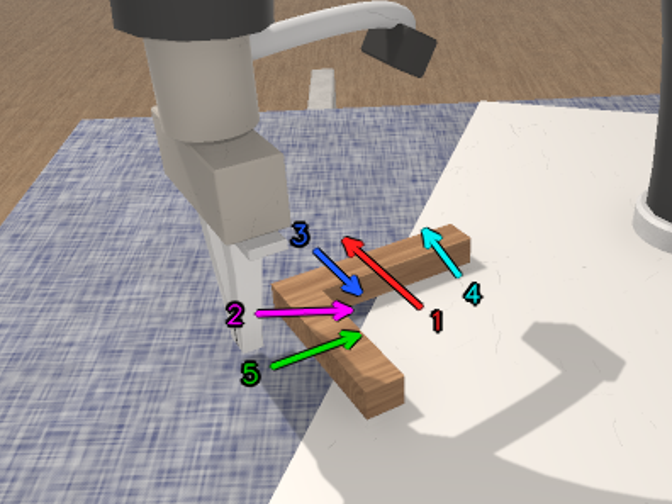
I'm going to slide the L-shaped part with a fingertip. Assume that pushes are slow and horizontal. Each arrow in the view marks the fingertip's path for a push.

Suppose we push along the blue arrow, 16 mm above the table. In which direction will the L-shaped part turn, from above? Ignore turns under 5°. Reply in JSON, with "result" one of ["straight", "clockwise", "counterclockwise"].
{"result": "straight"}
